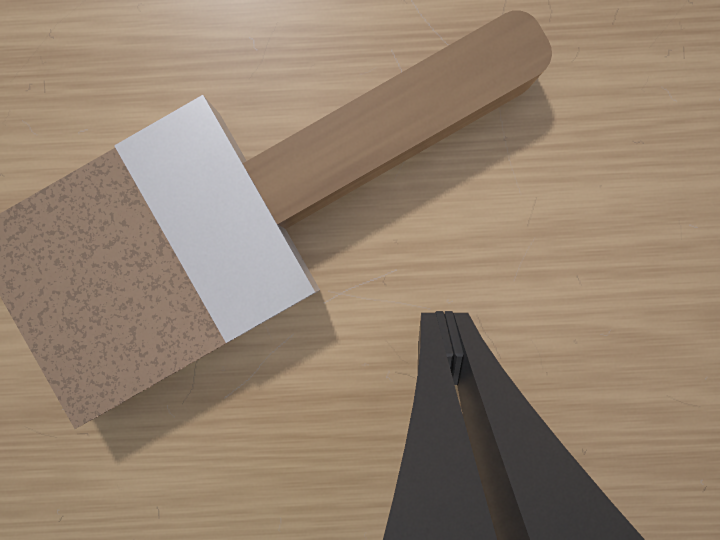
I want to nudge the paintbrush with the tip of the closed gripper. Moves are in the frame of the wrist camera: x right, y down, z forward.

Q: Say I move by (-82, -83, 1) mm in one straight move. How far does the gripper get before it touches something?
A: About 40 mm

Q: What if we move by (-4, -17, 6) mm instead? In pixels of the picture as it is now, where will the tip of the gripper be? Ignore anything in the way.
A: (424, 263)

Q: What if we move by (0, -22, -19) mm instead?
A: (457, 238)

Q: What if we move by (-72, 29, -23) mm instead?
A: (124, 475)

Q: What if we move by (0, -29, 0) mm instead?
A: (441, 217)
